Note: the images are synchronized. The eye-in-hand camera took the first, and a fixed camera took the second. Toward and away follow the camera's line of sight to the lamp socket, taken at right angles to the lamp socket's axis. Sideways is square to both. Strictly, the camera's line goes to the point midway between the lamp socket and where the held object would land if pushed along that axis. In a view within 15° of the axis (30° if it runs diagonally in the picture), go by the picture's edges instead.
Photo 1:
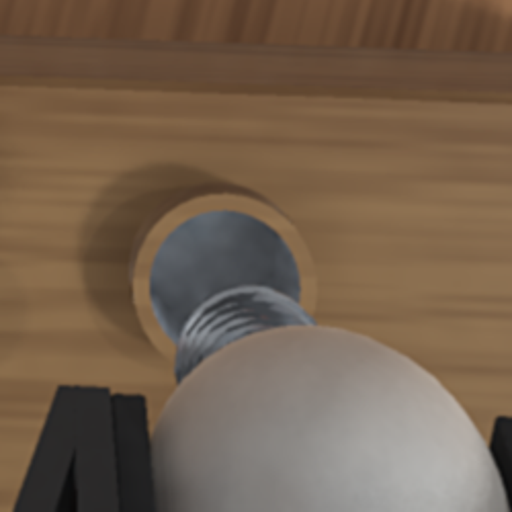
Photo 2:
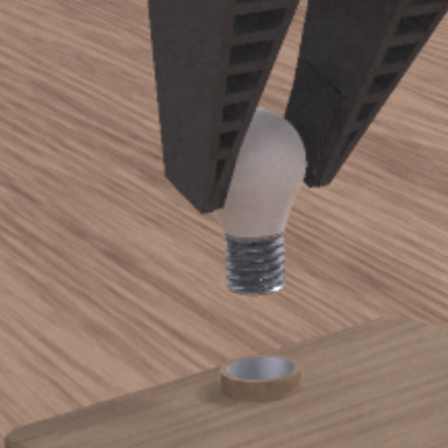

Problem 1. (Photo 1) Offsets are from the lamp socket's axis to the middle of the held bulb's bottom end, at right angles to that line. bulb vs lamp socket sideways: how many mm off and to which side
0.7 mm, left
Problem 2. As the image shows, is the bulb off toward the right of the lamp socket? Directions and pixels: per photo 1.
No
